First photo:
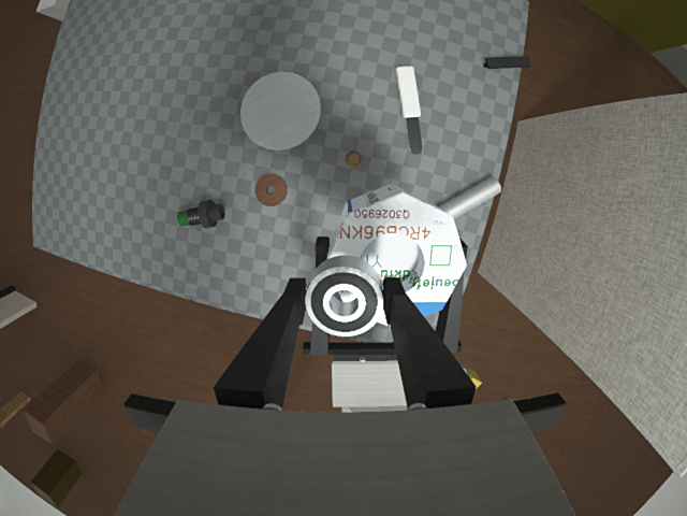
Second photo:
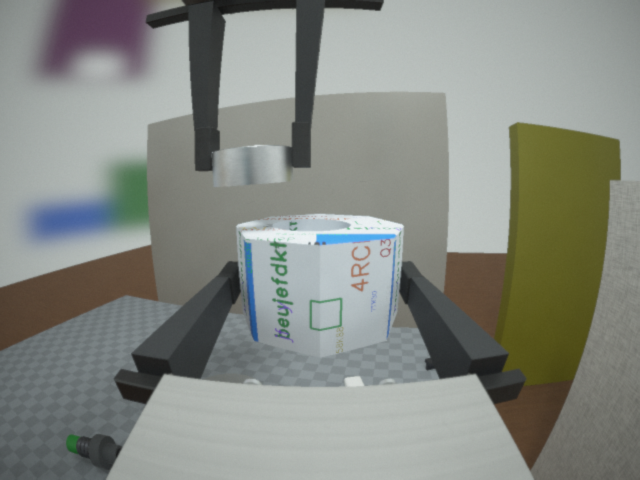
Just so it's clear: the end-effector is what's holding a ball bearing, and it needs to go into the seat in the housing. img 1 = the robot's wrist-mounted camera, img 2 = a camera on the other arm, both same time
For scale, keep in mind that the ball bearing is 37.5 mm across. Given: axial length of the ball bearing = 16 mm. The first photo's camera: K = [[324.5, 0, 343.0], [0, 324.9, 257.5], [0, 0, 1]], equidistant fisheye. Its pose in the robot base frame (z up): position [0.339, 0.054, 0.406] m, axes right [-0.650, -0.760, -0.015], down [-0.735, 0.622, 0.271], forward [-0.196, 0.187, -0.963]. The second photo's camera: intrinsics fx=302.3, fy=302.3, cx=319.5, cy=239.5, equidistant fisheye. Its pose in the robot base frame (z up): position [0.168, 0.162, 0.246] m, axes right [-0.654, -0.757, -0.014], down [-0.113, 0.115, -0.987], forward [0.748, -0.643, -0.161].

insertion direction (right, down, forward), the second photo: [0.00, 0.98, 0.21]
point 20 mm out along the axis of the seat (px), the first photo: (397, 278)
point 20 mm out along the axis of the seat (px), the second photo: (311, 183)
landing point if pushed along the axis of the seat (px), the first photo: (345, 275)
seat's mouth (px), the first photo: (392, 265)
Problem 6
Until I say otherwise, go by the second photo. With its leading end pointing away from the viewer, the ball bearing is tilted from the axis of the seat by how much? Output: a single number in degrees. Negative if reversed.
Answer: 0
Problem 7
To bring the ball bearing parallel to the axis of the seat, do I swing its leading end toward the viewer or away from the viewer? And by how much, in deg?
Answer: 0 degrees
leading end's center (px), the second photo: (253, 183)
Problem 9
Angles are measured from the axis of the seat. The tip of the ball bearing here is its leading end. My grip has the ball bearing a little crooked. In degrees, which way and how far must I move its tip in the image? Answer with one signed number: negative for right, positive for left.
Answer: 3°
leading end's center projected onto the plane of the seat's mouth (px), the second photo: (254, 226)
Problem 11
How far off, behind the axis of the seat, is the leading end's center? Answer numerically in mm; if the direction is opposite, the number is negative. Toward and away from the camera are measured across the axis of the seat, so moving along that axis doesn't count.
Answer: -2.5
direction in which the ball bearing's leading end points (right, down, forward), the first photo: [0.05, -0.33, 0.94]
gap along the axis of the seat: 20.4 mm
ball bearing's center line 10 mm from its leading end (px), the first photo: (344, 298)
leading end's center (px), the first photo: (345, 289)
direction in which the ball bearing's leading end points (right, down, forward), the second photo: [0.05, 0.97, 0.22]
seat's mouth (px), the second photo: (311, 224)
